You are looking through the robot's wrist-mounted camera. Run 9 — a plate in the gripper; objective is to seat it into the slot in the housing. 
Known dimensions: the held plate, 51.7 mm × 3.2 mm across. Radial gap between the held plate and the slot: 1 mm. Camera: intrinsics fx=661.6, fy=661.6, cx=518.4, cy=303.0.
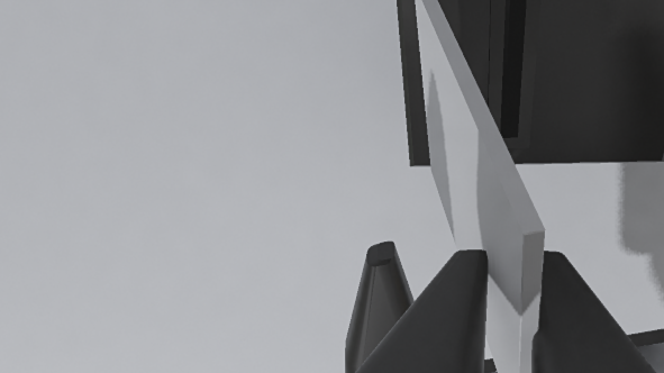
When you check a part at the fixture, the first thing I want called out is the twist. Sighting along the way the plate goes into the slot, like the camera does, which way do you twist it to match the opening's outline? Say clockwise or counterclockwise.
clockwise
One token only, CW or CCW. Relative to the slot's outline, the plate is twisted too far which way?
CCW
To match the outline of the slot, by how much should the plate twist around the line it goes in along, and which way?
Clockwise, 2°.
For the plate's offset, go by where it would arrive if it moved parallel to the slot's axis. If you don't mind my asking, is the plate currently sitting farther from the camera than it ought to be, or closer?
farther
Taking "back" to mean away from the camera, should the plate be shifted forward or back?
forward
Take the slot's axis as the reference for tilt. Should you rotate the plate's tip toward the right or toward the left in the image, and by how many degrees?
Toward the right, 10°
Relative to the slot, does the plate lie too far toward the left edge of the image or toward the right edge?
It lies too far toward the left edge.
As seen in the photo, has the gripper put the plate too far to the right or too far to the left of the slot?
It has put it too far to the left.
